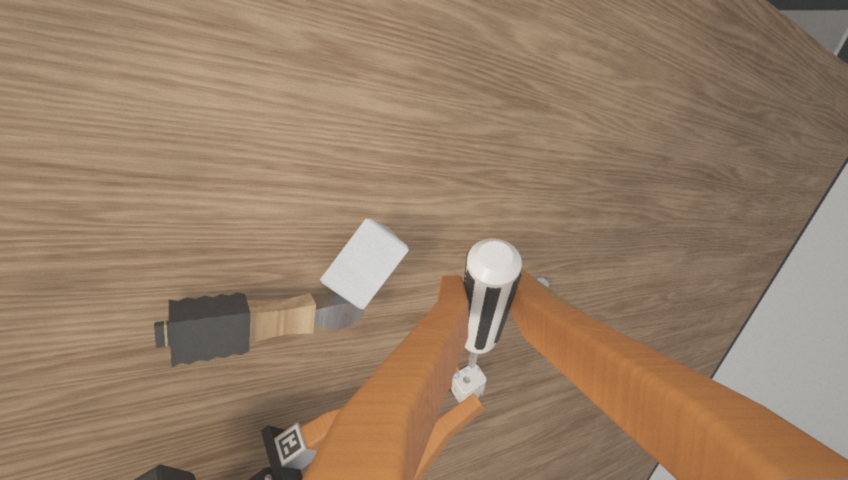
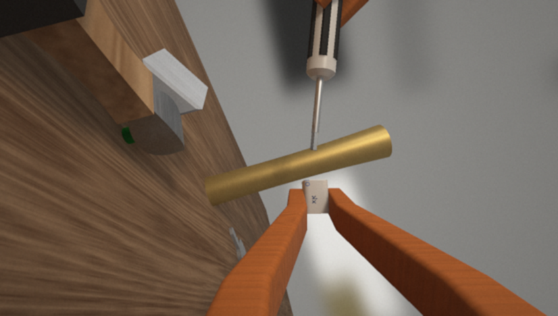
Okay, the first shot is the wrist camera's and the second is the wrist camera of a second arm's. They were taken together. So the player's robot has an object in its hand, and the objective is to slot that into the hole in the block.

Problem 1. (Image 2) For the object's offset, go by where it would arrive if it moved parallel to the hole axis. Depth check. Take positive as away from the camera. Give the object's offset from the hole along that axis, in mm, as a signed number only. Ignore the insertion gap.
+1.8
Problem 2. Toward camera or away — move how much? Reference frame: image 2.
1.8 mm toward the camera.
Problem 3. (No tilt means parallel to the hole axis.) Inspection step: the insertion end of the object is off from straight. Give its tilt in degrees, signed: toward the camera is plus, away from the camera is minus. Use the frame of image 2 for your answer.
-5°
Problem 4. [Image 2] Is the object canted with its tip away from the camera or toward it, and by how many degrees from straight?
Tip away from the camera, 5°
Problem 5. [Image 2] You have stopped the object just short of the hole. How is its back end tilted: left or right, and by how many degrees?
Right, 7°
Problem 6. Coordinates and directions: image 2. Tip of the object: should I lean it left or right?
Right.
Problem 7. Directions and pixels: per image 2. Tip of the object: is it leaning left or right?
Left.
